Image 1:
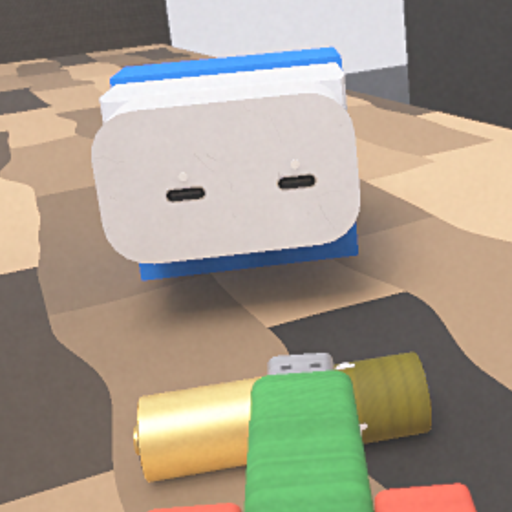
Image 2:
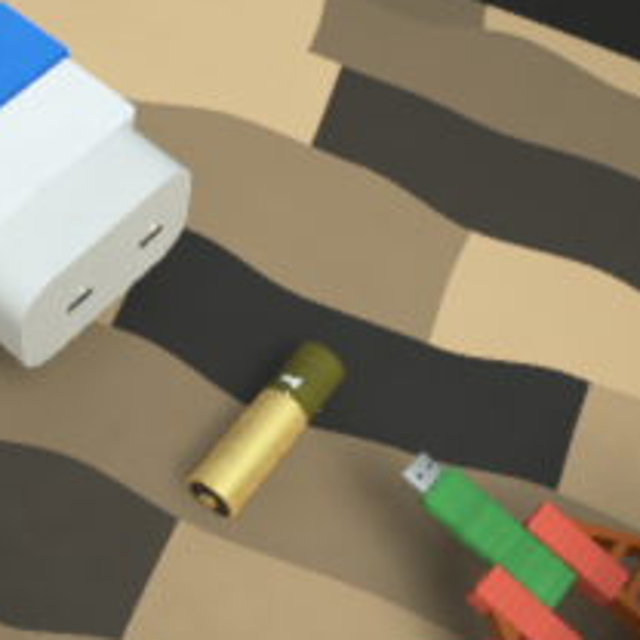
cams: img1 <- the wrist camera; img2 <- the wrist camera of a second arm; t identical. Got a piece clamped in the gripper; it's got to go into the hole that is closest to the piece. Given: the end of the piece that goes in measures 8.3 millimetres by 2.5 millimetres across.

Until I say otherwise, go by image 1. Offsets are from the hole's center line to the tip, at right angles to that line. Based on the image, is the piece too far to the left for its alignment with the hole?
Yes

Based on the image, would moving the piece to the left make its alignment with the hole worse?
Yes

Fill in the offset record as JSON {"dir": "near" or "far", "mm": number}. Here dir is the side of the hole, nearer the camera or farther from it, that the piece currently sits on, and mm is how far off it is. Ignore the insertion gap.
{"dir": "far", "mm": 0.7}

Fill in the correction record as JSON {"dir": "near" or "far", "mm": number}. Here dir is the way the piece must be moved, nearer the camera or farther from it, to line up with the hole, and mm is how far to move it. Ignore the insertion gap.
{"dir": "near", "mm": 0.7}
